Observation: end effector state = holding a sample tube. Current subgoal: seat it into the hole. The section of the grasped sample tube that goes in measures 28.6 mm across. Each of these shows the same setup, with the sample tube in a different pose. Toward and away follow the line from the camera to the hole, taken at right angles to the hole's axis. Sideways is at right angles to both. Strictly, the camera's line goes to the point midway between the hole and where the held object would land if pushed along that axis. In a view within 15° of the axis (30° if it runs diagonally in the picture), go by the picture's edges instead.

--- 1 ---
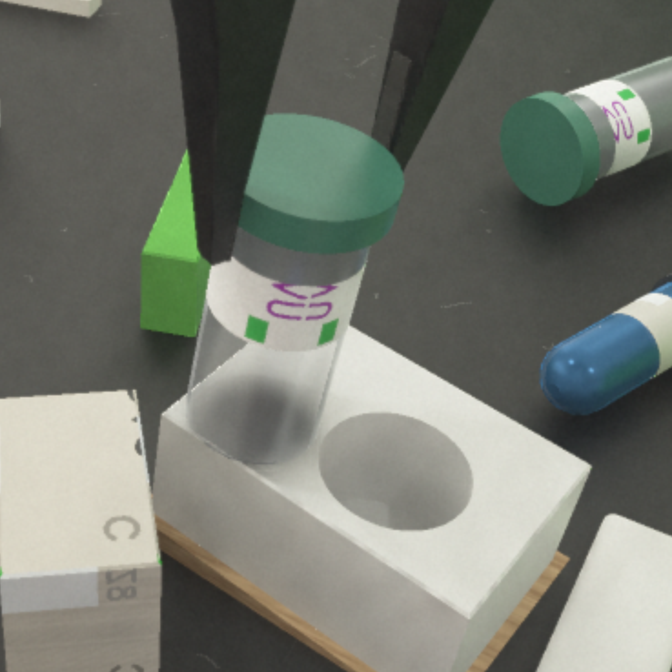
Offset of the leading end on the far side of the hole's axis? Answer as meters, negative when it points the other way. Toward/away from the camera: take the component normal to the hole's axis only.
0.004
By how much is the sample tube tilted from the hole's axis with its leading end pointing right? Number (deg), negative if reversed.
-2
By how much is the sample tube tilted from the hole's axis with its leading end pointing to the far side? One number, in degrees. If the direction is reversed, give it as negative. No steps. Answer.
-2
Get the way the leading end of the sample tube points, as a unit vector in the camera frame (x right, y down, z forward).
[-0.13, 0.78, 0.61]

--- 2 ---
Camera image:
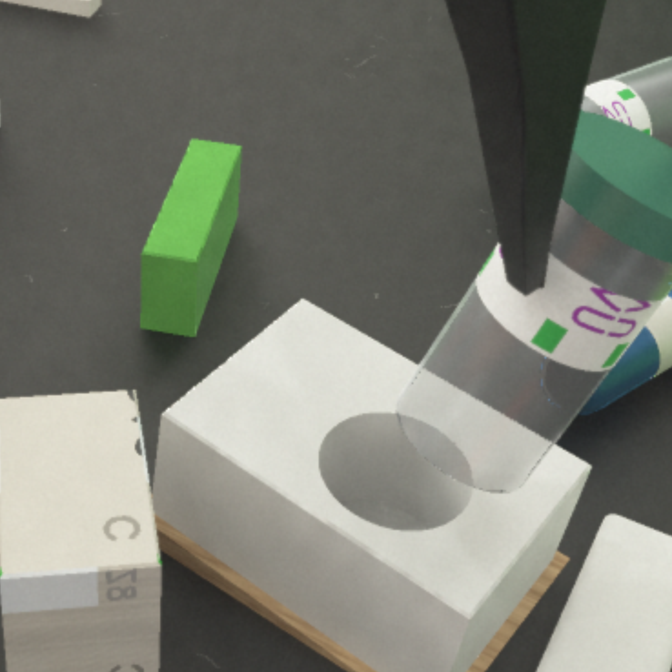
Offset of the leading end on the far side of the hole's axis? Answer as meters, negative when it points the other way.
-0.006
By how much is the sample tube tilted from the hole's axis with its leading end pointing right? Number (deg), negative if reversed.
-15
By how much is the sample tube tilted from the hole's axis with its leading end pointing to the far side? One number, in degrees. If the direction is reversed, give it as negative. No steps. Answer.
-12
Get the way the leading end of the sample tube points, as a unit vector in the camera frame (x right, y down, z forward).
[-0.39, 0.77, 0.50]

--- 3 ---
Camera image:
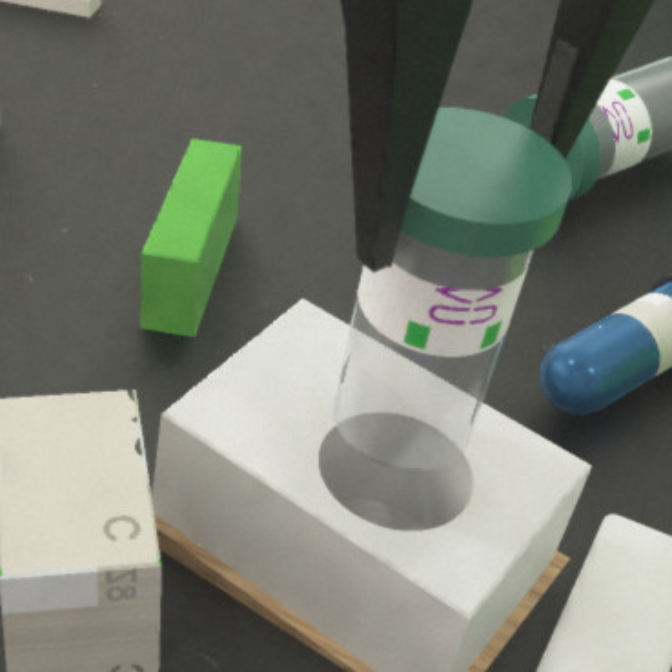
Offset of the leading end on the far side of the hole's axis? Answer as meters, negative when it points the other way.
0.004
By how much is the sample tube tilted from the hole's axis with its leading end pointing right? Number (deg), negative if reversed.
0
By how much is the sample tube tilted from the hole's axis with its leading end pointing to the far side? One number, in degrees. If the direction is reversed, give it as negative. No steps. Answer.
0
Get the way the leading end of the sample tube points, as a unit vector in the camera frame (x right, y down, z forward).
[-0.09, 0.77, 0.63]

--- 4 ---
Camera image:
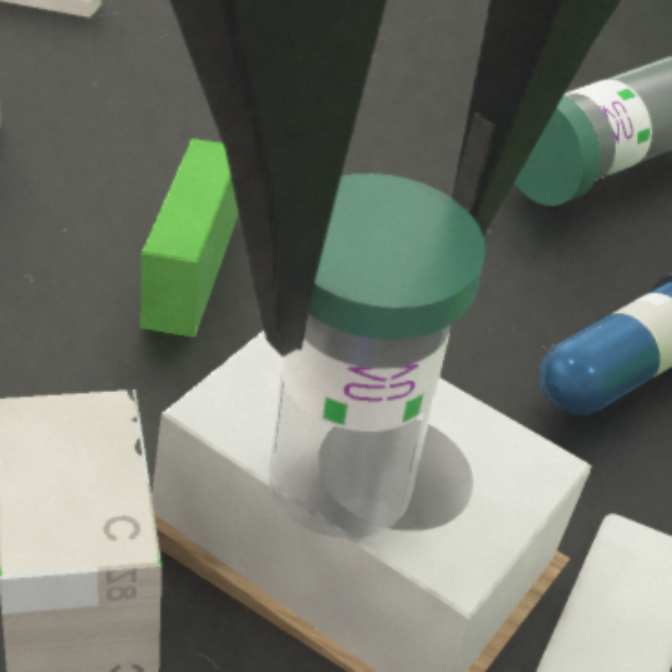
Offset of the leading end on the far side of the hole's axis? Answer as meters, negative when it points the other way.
-0.011
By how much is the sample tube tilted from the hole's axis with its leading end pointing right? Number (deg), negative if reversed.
3
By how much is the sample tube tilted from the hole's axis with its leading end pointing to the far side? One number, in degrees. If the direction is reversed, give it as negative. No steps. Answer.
3
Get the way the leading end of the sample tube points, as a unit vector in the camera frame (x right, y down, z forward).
[-0.03, 0.75, 0.66]

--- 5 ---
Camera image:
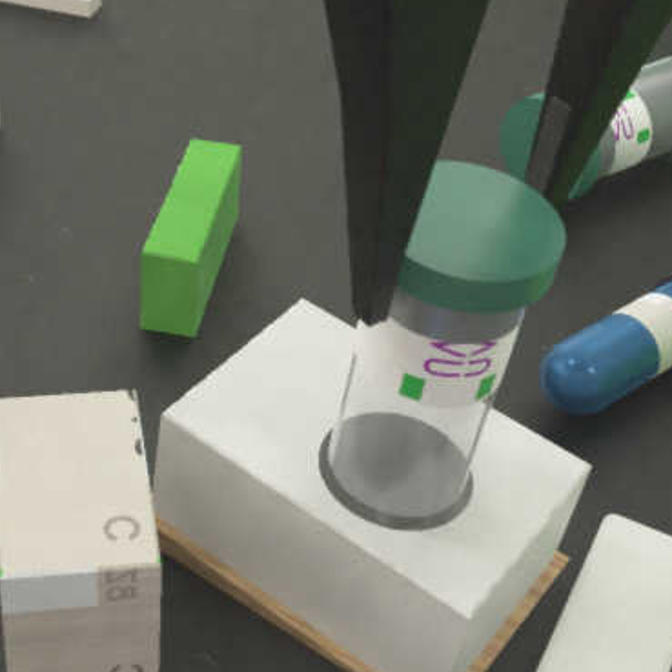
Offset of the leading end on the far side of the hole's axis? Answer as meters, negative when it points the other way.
0.000
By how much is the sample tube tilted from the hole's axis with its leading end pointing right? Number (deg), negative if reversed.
0
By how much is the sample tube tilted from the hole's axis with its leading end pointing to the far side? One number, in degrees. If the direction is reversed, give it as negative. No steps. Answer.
0
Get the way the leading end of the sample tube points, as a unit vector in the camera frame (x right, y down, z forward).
[-0.09, 0.77, 0.63]

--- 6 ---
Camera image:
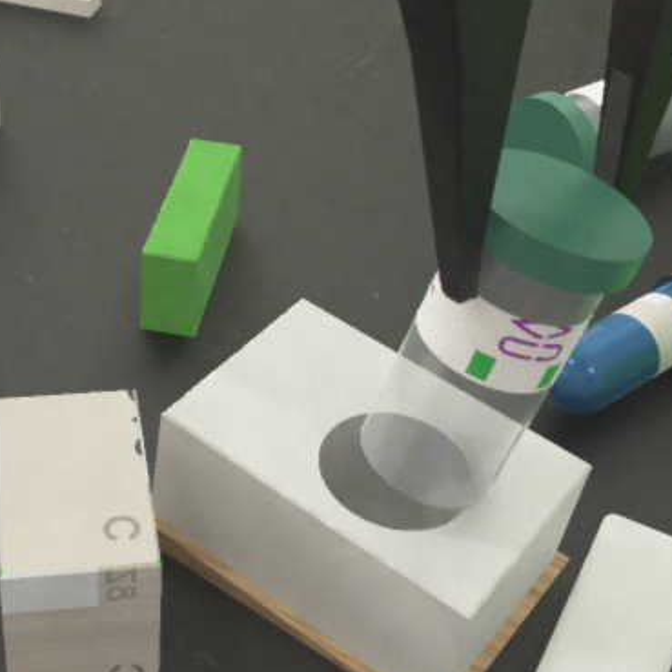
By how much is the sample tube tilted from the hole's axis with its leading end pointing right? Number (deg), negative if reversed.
-8
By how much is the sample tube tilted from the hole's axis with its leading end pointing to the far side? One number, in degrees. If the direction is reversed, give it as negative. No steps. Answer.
-8
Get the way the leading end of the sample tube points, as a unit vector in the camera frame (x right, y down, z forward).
[-0.27, 0.79, 0.55]

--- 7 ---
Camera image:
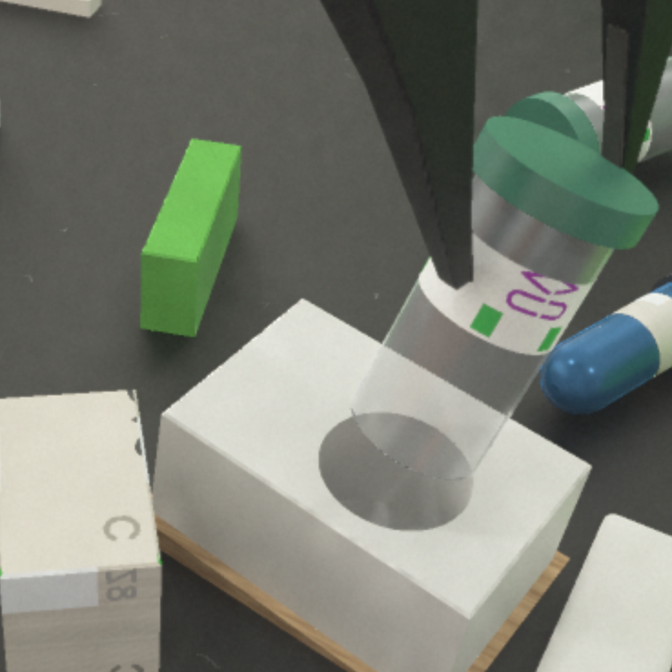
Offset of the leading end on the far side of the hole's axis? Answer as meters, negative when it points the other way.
0.002
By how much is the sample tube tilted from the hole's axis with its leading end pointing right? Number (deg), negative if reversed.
-12
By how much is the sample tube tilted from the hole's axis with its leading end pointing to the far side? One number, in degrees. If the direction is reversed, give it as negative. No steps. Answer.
-17
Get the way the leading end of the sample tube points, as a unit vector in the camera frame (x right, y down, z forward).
[-0.37, 0.82, 0.43]

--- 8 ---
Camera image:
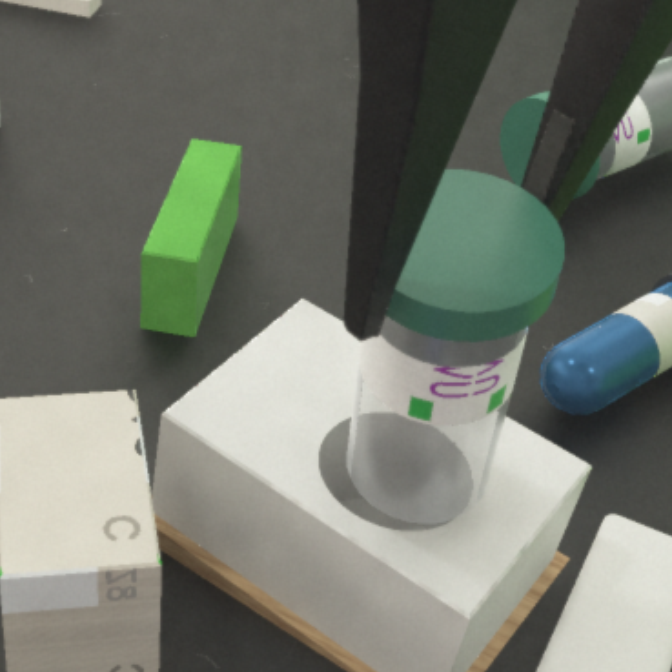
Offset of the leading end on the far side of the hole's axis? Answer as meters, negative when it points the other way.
-0.003
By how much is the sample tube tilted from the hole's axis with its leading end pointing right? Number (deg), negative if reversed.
4
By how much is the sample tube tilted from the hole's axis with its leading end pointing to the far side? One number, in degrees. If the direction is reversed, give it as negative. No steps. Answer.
7
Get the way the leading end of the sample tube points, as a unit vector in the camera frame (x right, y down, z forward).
[0.02, 0.71, 0.71]
